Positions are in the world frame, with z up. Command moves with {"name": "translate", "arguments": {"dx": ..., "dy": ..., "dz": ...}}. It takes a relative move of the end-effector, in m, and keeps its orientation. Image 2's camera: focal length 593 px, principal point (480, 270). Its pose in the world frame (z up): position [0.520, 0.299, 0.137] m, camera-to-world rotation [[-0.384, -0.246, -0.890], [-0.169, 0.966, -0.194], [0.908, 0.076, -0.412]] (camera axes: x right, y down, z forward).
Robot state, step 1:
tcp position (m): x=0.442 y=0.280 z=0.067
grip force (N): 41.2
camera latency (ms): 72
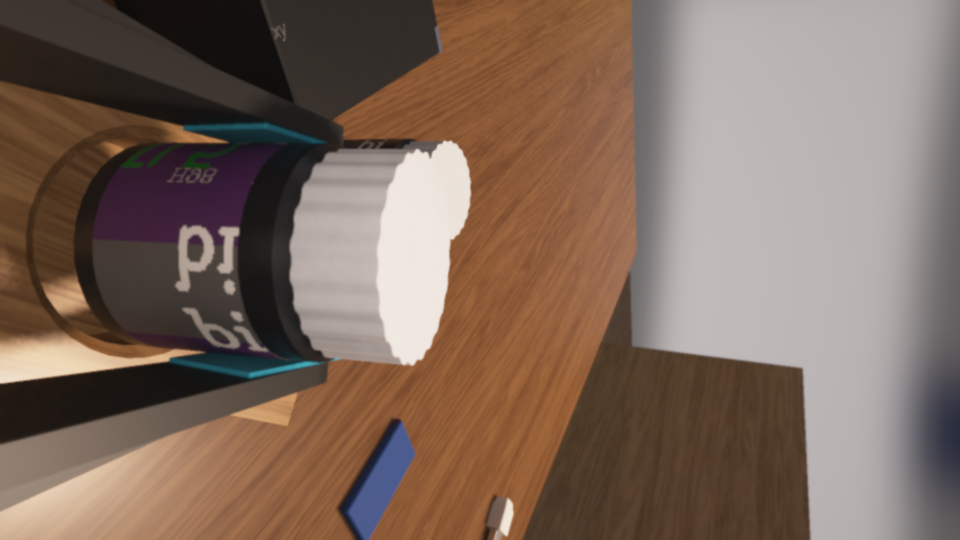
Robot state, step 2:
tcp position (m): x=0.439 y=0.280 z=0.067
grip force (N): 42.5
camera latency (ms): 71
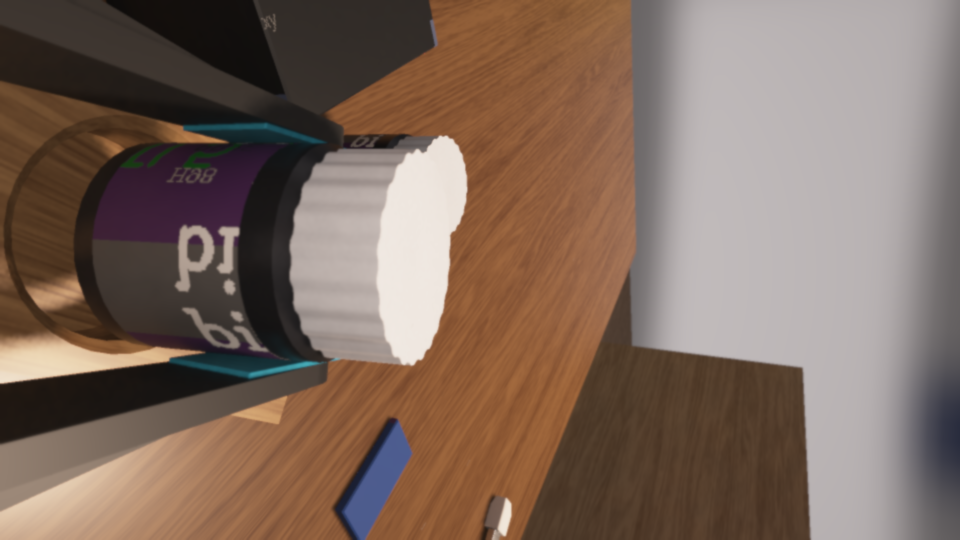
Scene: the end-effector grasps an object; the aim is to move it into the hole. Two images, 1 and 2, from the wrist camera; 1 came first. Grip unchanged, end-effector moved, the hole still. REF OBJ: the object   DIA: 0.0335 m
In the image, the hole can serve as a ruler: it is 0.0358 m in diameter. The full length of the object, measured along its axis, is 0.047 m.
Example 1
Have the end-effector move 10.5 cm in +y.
{"name": "translate", "arguments": {"dx": 0.000, "dy": 0.105, "dz": 0.000}}
